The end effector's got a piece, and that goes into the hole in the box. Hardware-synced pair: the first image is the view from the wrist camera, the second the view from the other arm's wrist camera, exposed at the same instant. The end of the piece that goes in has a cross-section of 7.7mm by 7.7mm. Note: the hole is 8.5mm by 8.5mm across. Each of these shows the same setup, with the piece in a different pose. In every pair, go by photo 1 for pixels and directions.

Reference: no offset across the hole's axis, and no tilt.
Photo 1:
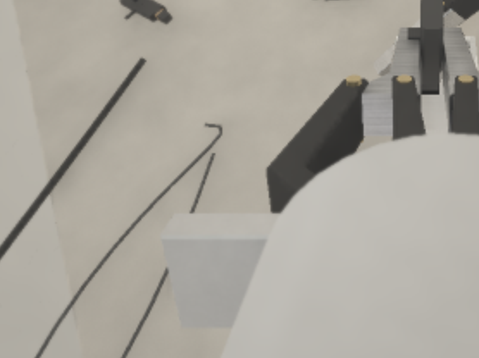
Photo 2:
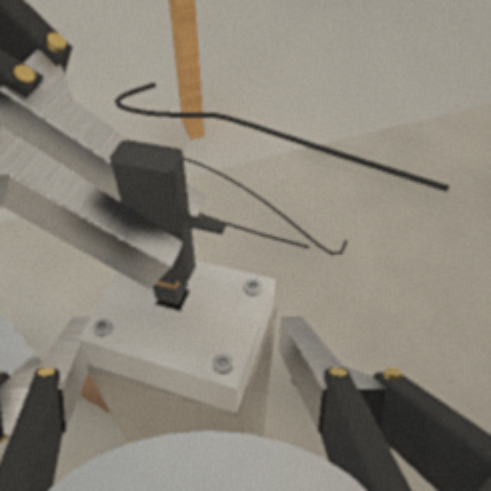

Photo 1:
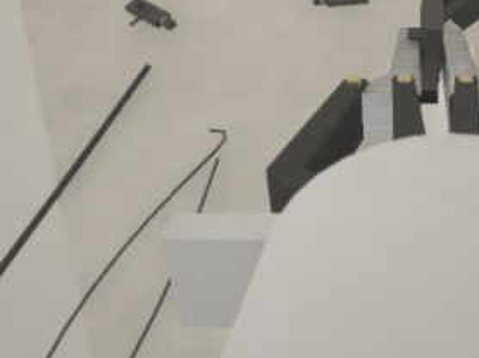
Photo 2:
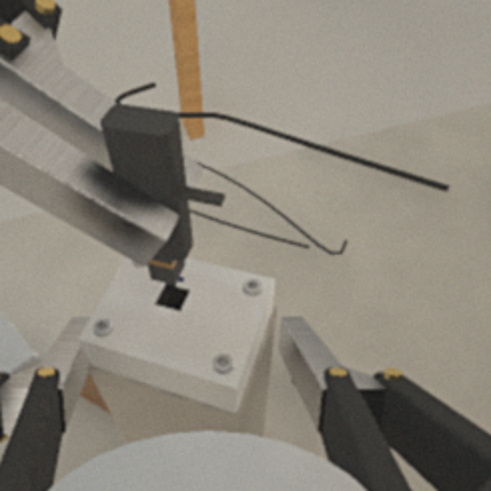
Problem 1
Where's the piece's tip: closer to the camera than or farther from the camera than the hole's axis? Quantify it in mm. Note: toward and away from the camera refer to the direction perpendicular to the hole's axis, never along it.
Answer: 0.0 mm
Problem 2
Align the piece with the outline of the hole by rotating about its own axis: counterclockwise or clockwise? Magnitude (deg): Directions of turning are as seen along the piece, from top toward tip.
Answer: 0°
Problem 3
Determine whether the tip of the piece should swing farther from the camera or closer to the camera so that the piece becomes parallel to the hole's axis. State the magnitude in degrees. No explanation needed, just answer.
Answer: 0°
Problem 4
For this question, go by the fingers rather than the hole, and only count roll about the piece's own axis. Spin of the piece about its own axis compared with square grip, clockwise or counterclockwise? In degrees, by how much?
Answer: 0°
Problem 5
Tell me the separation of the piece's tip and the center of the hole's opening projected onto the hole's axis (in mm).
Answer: 11.8

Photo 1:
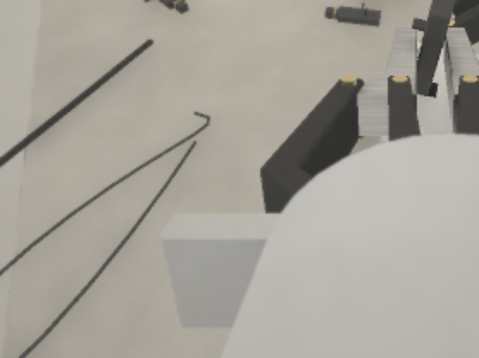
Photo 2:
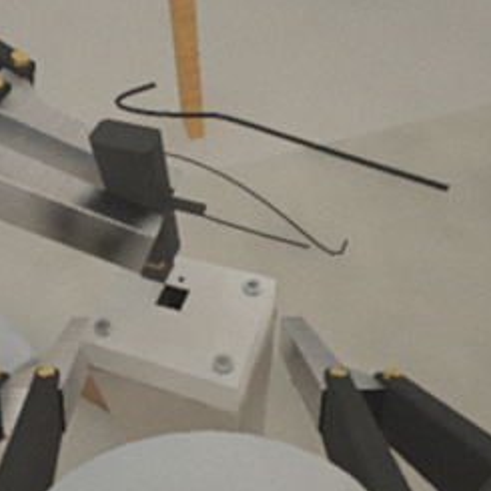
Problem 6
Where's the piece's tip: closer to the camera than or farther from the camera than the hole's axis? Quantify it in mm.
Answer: 5.4 mm closer
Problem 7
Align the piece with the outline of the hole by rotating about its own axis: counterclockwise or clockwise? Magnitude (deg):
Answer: 3° counterclockwise
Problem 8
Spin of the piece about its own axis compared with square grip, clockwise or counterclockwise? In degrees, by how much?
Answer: 11° clockwise
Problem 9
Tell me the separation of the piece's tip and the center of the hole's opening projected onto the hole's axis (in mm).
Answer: 6.1

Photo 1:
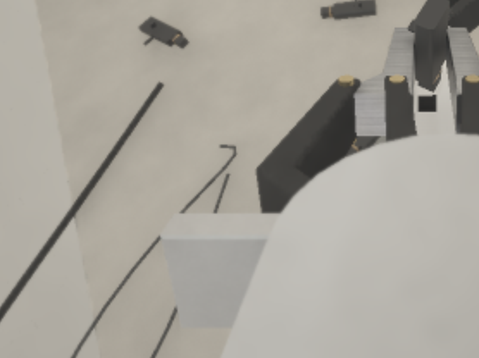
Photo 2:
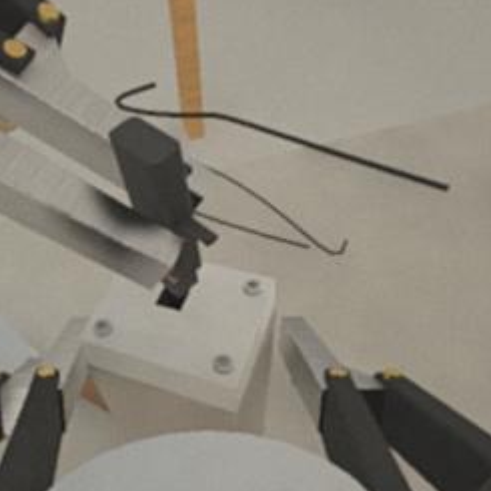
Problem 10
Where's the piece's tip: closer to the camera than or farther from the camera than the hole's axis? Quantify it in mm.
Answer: 4.1 mm farther
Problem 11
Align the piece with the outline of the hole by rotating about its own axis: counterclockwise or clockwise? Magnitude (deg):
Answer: 26° counterclockwise
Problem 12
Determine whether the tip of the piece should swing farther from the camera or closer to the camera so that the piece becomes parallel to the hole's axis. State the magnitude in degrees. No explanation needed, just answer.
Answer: 2° closer
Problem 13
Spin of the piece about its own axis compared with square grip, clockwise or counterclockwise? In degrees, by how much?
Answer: 26° clockwise
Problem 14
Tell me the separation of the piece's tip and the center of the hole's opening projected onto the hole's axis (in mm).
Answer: 10.7

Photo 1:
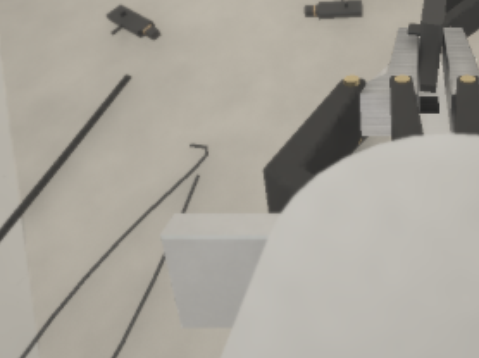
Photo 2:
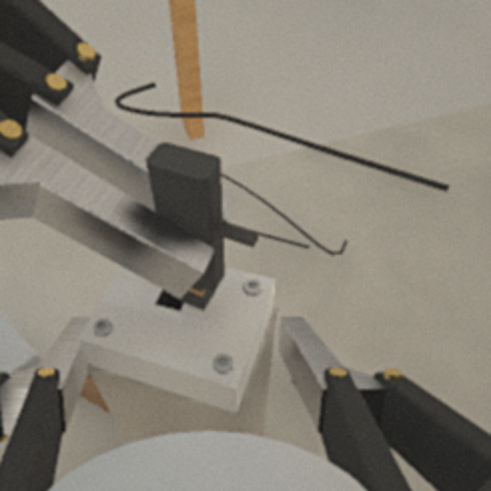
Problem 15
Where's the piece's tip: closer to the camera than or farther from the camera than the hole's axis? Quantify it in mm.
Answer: 8.3 mm farther
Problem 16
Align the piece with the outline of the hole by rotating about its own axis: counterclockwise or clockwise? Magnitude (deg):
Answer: 7° counterclockwise
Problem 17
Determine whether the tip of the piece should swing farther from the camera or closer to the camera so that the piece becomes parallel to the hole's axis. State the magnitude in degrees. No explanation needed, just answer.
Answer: 0°
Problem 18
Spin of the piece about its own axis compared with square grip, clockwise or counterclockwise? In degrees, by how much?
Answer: 7° clockwise
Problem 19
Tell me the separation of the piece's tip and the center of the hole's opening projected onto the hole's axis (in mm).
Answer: 2.7
